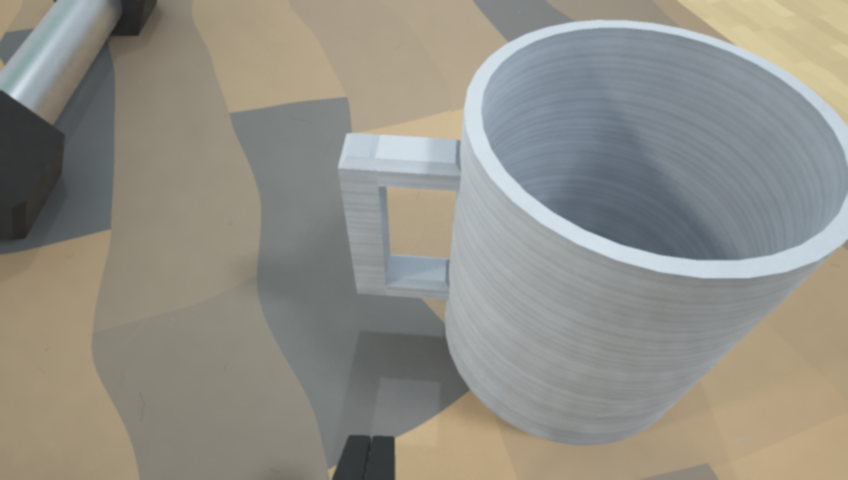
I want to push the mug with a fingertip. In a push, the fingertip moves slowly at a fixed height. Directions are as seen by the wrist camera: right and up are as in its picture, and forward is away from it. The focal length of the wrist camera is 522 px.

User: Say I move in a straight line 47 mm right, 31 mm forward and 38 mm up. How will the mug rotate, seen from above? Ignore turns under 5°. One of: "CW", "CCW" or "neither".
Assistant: neither
